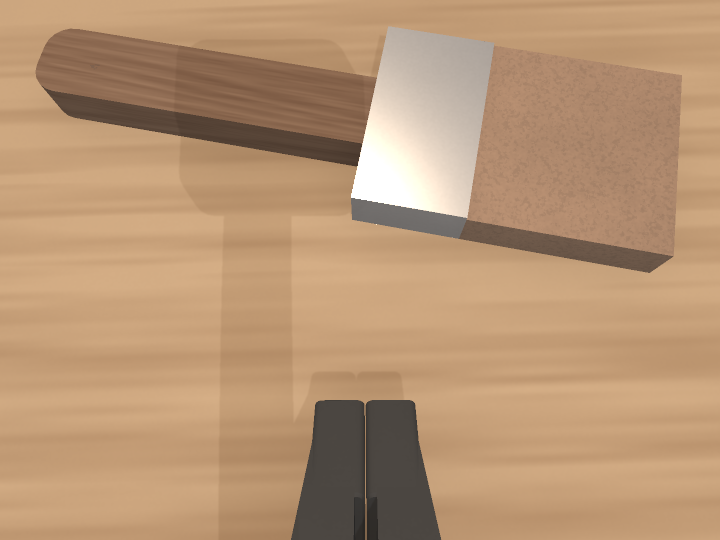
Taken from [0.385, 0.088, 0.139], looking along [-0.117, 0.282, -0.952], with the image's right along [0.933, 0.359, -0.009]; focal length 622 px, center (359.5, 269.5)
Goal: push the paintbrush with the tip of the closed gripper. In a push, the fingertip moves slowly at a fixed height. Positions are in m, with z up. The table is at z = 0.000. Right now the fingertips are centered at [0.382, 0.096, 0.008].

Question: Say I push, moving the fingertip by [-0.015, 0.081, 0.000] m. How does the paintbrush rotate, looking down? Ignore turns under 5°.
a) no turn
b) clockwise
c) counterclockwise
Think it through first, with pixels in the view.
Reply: The push goes from [365, 426] to [425, 85].
In the view, it goes mostly up.
The center of mass is at [401, 128]. Projected to the push's height, it's at [402, 123].
The push's line passes right of the center of mass.
Pushing up, right of the center of mass, turns it counterclockwise.
Answer: c
